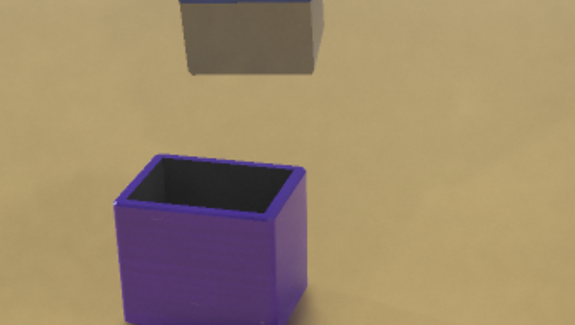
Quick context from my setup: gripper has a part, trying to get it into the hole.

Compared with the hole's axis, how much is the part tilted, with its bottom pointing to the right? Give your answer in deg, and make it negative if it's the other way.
3
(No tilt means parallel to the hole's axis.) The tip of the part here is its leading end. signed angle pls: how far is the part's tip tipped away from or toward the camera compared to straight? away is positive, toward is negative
+9°
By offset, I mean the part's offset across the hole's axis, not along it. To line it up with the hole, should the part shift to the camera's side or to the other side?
the camera's side
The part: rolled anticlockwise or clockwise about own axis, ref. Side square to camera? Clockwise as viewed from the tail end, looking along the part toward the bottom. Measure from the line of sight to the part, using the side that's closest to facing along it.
Clockwise
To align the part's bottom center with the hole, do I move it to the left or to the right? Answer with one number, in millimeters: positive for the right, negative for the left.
-8.5
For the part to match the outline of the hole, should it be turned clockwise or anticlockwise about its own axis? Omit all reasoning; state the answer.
Clockwise
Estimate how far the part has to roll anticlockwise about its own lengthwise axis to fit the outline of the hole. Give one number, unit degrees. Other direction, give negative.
-8
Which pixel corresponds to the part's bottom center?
[257, 53]
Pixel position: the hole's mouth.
[211, 184]
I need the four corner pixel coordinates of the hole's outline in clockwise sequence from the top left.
[162, 157], [294, 169], [264, 213], [125, 199]
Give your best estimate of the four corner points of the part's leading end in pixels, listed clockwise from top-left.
[206, 34], [321, 33], [311, 74], [192, 75]
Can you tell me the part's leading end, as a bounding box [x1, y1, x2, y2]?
[192, 33, 321, 75]
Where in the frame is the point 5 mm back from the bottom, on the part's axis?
[255, 25]
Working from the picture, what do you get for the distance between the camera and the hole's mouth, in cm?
23.1 cm
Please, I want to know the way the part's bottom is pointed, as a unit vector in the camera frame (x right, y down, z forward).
[0.08, 0.71, 0.70]
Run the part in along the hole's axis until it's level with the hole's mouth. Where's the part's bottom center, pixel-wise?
[260, 153]
